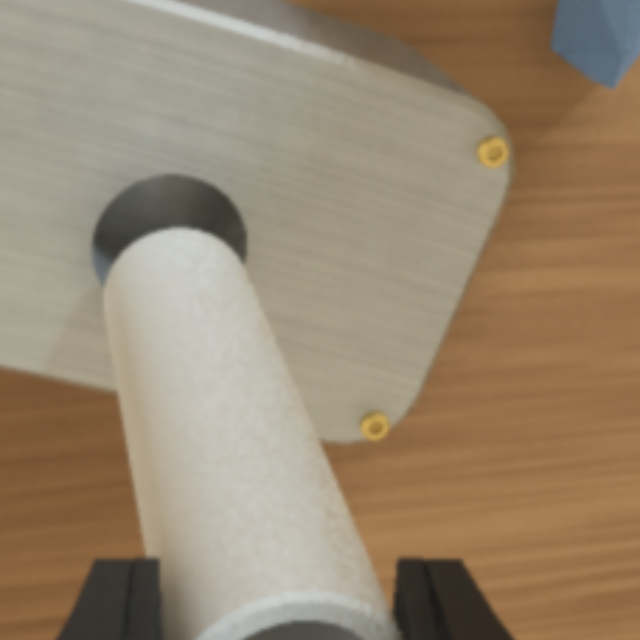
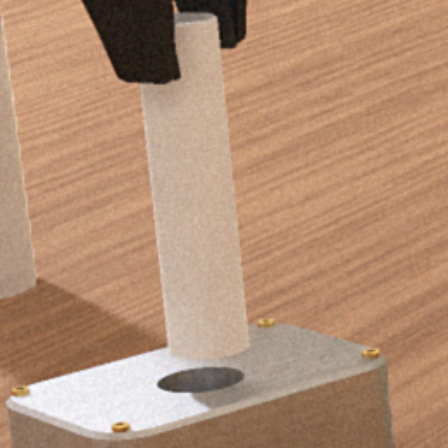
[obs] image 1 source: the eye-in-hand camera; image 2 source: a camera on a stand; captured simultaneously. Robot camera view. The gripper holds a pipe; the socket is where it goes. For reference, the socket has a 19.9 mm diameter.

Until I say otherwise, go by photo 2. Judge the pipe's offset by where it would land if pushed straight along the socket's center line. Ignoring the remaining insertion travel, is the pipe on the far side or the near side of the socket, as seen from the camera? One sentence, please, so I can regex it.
It is on the near side.
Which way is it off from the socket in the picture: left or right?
Right
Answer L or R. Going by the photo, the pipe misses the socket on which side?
R
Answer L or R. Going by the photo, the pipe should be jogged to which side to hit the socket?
L
